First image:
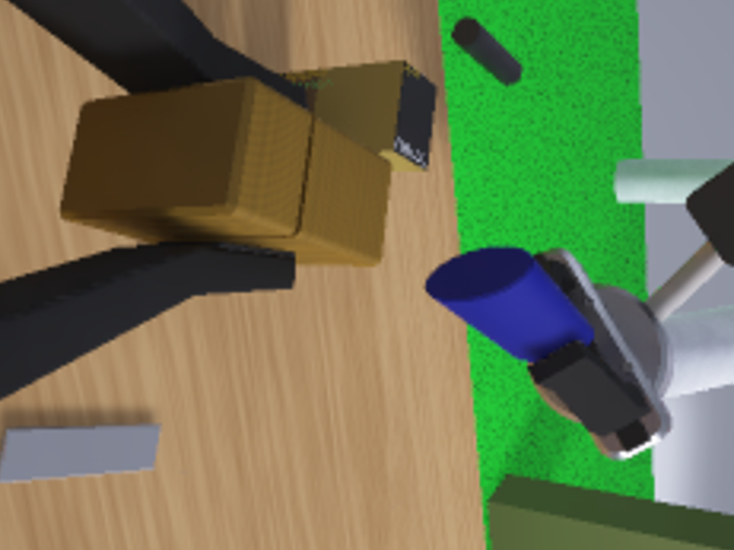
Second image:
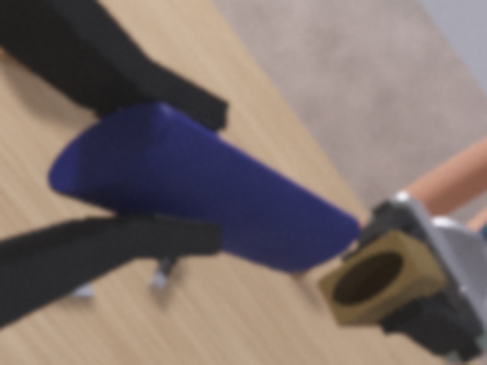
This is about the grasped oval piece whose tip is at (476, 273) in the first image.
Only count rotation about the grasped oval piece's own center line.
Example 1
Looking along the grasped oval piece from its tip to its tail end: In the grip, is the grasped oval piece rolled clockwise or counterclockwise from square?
clockwise
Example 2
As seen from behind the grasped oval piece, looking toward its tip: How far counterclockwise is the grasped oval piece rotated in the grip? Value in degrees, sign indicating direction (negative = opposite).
18.5
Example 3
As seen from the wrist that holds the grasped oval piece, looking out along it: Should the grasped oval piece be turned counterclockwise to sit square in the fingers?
no
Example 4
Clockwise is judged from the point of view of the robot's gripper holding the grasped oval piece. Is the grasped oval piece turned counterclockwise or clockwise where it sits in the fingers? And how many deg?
counterclockwise, 18.5°
